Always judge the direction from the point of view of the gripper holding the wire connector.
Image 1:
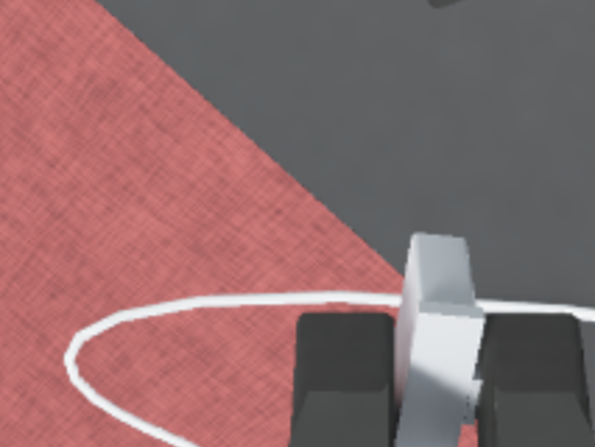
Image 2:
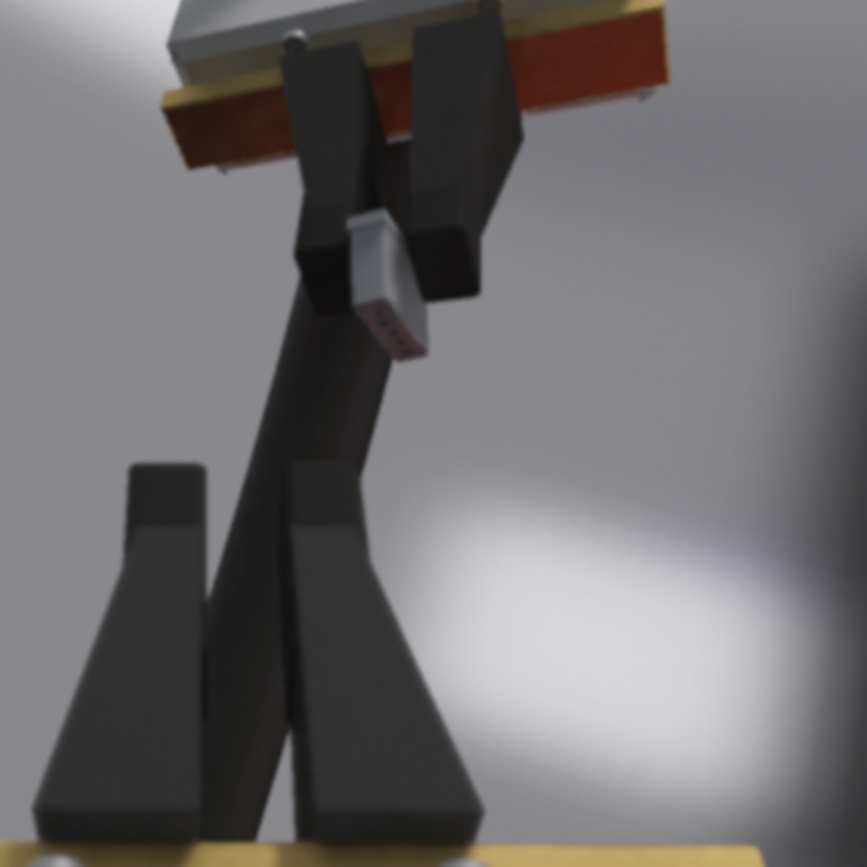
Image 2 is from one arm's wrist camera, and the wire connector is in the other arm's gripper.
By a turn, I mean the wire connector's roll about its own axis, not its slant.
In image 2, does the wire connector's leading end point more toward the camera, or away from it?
Toward

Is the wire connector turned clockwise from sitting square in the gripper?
Yes

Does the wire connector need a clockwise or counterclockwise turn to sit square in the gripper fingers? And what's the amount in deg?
Counterclockwise, 8 degrees
